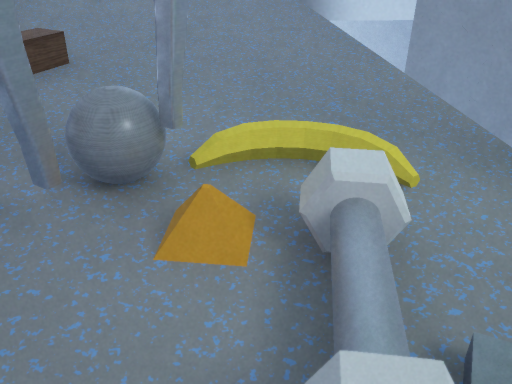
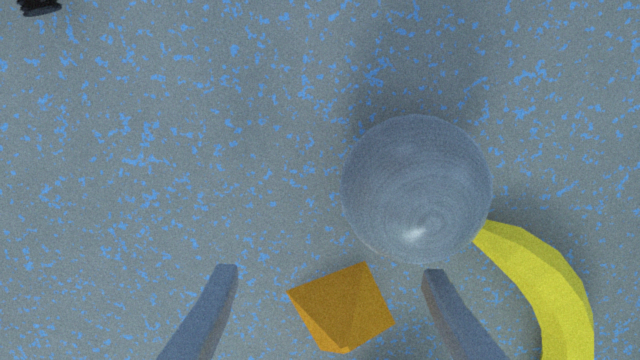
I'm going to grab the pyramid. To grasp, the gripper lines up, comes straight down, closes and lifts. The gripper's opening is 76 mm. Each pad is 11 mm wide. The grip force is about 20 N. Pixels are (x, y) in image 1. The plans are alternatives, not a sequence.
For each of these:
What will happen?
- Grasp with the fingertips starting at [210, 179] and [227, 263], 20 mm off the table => It slips out of the fingers as they lift.
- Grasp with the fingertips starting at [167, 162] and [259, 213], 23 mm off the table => It slips out of the fingers as they lift.
